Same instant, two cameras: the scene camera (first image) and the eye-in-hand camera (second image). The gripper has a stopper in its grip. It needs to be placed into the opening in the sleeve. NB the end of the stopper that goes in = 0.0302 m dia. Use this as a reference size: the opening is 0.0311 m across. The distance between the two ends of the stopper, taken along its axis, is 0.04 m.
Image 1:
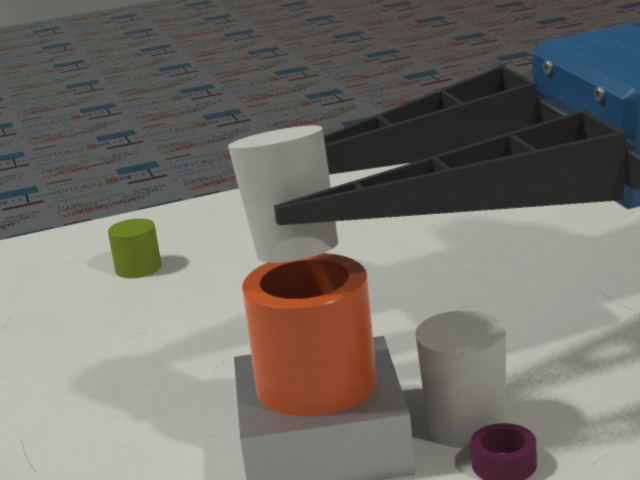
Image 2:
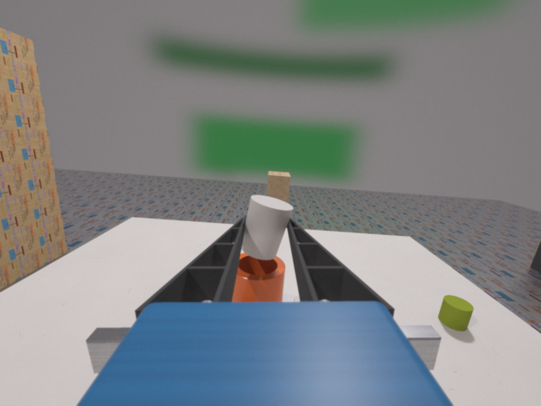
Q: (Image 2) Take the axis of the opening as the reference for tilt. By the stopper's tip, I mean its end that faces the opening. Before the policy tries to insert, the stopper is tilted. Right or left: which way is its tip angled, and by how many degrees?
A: Left, 11 degrees
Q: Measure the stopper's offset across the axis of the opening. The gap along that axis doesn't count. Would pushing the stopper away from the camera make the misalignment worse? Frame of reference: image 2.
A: Yes
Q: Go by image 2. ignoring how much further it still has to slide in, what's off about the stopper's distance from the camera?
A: it's too far
